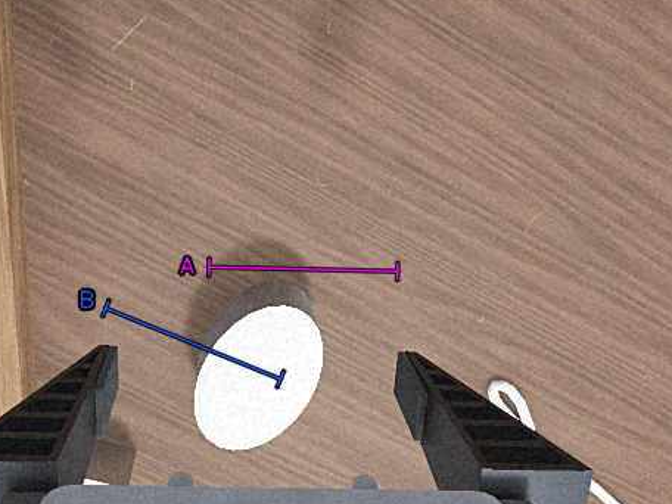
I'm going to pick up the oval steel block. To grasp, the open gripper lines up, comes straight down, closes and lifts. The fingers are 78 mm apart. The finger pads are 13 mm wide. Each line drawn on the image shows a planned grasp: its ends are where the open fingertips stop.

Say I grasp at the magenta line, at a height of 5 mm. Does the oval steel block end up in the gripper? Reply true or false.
false
